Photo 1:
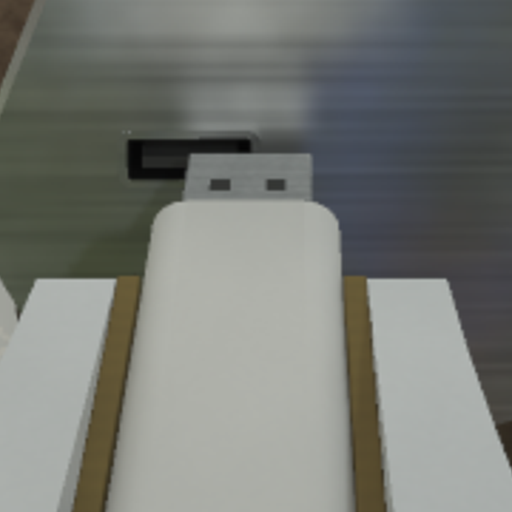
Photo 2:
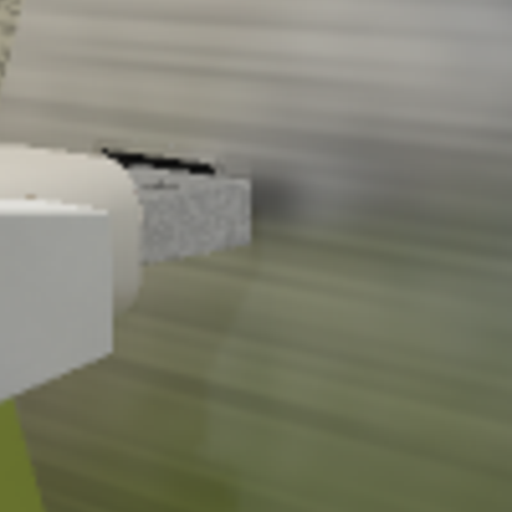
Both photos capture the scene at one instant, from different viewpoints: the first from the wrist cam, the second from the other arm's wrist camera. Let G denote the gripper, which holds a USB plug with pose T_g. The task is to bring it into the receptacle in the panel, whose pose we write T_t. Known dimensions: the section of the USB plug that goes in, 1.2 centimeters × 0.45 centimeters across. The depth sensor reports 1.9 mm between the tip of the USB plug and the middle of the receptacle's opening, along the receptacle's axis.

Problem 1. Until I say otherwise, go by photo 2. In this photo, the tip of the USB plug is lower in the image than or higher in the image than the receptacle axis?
Lower
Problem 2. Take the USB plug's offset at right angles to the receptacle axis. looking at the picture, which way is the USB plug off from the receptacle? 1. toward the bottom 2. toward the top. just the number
1
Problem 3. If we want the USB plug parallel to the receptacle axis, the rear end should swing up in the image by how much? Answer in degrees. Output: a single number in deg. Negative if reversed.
-1
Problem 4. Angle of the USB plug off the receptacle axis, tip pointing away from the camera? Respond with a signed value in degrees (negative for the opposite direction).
-2
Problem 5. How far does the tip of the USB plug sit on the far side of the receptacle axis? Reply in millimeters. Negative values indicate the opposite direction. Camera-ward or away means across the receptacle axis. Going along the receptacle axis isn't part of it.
-5.8
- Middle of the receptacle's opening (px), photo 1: (189, 159)
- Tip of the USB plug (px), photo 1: (250, 171)
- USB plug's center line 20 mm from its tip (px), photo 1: (243, 303)
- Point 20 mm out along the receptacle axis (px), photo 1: (182, 289)
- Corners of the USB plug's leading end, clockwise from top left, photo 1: (188, 151), (310, 151), (310, 190), (190, 190)
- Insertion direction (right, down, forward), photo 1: [-0.04, -0.41, 0.91]
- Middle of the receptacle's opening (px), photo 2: (156, 188)
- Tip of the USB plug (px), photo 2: (195, 203)
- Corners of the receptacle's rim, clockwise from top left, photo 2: (99, 148), (214, 164), (215, 230), (101, 210)
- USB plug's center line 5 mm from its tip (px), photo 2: (143, 212)
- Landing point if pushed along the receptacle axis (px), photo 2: (213, 200)
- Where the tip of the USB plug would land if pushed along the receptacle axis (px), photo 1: (249, 160)
